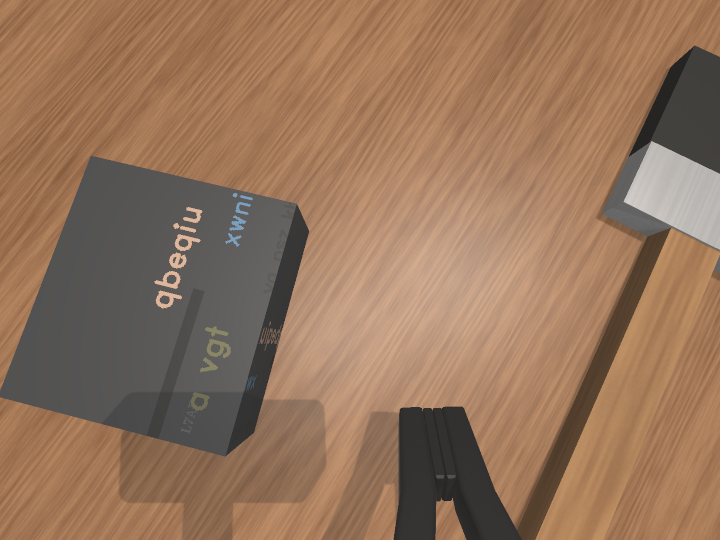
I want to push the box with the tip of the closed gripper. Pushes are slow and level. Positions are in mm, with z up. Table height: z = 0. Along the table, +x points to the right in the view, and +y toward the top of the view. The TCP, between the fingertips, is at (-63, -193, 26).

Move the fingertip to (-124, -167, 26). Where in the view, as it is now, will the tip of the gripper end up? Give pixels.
(222, 326)

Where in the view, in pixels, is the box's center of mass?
(176, 301)

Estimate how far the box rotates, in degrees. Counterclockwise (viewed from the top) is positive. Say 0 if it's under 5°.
0

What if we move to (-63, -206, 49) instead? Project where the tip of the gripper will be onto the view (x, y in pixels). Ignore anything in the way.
(449, 496)

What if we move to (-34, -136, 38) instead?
(535, 214)
